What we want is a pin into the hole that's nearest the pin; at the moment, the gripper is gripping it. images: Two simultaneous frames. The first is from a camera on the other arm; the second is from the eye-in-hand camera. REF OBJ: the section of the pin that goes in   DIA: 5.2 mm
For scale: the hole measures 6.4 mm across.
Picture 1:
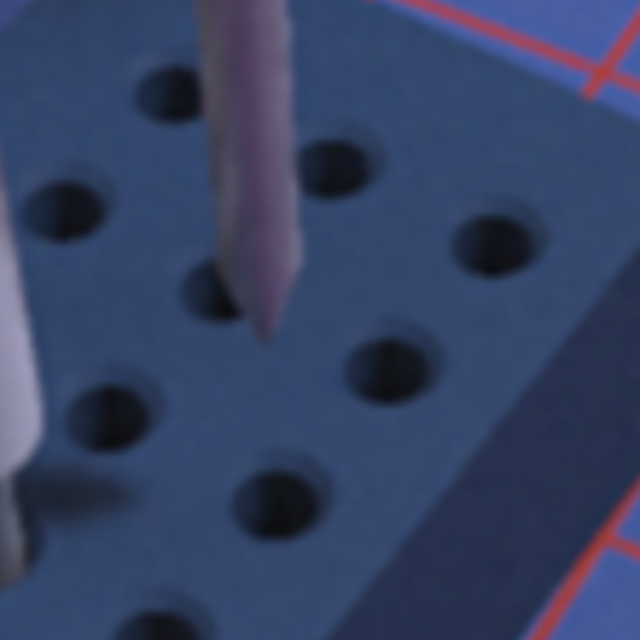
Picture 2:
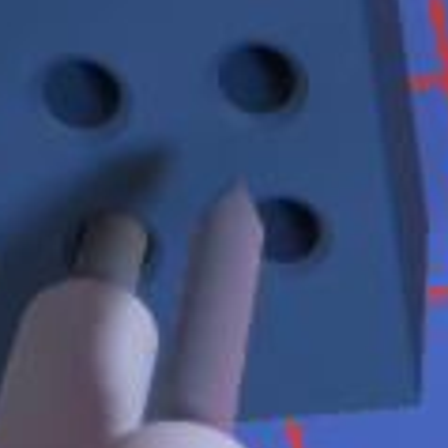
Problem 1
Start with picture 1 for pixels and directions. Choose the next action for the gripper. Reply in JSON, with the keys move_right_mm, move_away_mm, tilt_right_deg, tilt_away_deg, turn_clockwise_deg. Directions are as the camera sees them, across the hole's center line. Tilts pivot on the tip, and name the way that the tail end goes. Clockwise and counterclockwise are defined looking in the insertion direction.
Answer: {"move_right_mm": -0.1, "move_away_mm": -0.1, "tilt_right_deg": 0, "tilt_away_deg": 0, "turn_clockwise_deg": 0}
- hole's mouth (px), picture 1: [274, 496]
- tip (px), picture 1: [264, 340]
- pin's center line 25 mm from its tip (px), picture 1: [244, 63]
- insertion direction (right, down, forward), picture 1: [-0.02, 0.56, 0.83]
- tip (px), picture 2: [237, 181]
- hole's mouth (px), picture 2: [256, 85]
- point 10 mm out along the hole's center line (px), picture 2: [245, 142]
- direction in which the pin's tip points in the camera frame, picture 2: [-0.06, -0.52, 0.85]
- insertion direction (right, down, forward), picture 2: [-0.06, -0.52, 0.85]
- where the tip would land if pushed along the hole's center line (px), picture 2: [256, 84]
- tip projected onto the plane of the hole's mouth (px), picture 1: [275, 495]
